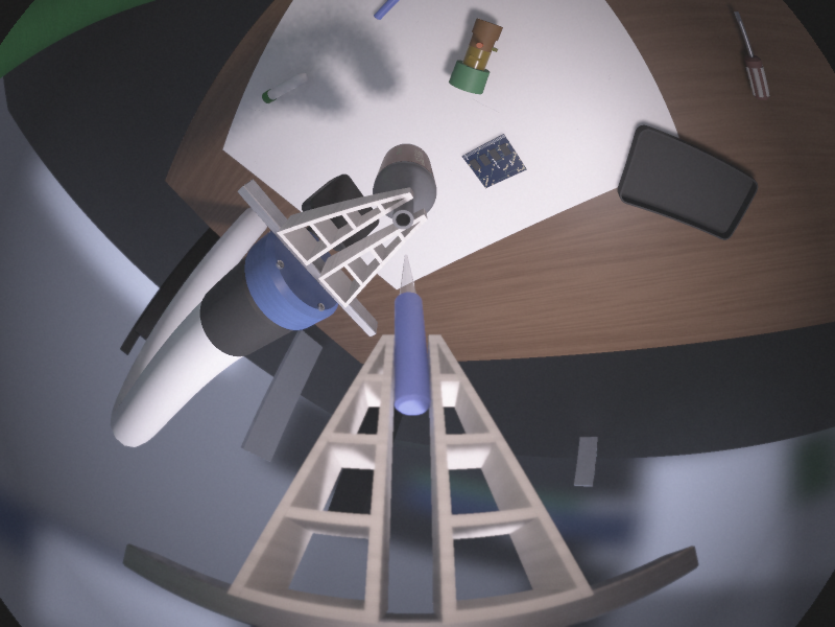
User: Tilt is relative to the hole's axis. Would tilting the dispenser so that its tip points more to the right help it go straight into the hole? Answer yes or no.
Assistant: yes
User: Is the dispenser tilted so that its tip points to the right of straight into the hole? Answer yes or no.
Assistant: no
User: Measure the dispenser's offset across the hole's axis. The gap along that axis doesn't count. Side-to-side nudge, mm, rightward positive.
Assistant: -2 mm
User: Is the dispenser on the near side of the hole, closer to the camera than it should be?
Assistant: No
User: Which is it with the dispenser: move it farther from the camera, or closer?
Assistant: Move it closer to the camera, 4 mm.
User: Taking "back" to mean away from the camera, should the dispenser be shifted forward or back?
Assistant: forward
